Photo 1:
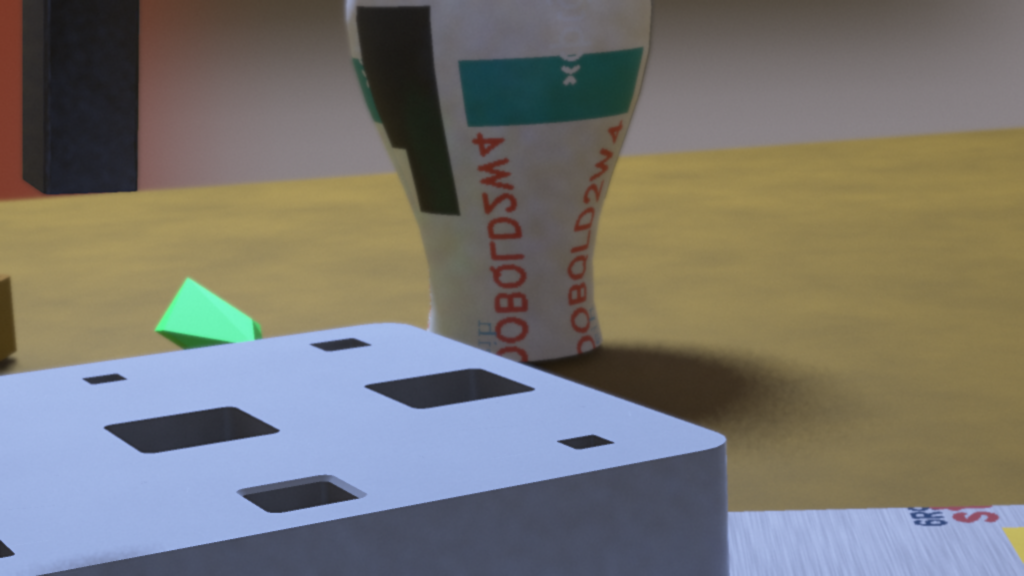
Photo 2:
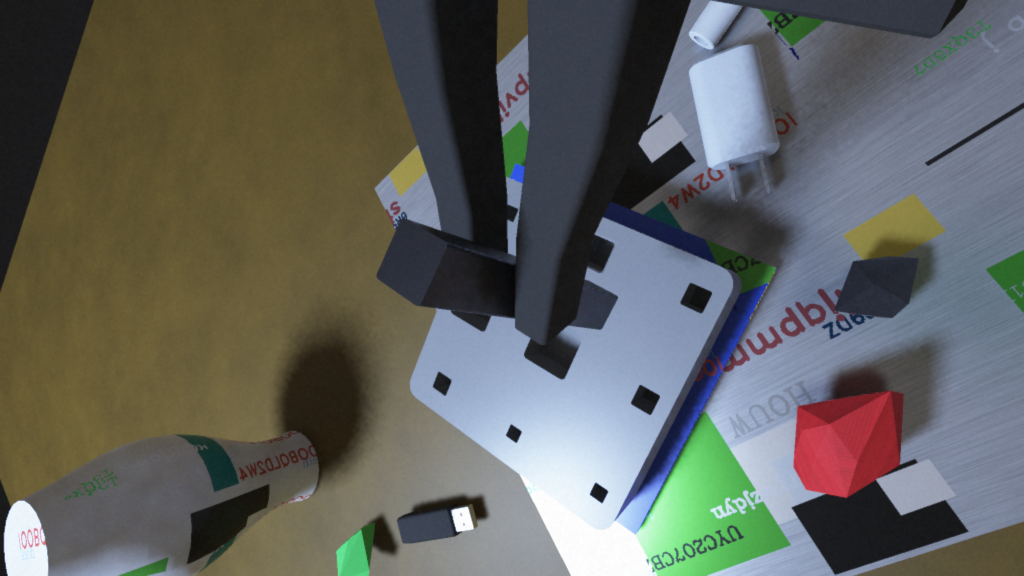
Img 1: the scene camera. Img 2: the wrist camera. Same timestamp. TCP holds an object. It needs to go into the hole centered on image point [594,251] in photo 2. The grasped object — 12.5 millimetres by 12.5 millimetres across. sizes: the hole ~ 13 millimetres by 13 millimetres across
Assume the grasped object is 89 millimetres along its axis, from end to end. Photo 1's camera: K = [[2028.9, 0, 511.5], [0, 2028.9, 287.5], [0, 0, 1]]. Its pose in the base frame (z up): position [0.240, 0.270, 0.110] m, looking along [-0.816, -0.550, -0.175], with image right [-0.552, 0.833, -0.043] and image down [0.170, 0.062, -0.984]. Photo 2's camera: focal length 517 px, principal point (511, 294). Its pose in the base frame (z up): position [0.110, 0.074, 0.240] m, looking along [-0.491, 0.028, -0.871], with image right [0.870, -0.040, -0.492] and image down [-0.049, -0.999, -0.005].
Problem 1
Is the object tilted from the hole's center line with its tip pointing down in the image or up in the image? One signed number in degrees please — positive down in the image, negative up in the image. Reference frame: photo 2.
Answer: 6
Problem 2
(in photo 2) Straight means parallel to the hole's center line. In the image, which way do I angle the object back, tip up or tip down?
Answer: Tip up
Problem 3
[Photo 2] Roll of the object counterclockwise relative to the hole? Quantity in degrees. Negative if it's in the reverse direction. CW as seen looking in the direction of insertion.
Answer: -1
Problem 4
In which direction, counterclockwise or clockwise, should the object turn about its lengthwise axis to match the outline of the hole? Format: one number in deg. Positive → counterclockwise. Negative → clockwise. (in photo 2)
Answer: 1
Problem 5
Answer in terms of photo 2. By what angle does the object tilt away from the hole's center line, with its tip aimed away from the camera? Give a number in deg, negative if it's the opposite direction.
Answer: -2
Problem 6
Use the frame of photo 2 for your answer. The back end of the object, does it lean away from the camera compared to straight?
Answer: Yes
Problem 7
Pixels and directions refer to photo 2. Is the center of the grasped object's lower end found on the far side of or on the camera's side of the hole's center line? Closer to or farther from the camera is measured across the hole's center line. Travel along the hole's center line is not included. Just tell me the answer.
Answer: camera's side
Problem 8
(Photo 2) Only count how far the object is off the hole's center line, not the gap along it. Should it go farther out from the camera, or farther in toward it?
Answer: Farther out from the camera, 18 mm.
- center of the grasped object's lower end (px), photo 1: (79, 185)
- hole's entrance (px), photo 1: (301, 493)
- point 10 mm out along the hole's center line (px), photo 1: (296, 421)
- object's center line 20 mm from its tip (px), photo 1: (80, 33)
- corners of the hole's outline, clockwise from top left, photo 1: (239, 490), (326, 475), (364, 495), (274, 512)
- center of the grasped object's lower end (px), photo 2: (593, 304)
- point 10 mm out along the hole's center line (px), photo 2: (585, 249)
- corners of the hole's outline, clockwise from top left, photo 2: (587, 231), (614, 243), (601, 272), (575, 259)
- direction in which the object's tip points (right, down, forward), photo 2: [0.51, 0.11, 0.86]
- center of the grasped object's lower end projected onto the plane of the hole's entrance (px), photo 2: (631, 303)
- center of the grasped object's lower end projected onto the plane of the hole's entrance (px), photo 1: (105, 501)
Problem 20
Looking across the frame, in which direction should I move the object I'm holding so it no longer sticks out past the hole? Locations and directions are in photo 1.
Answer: To the right.
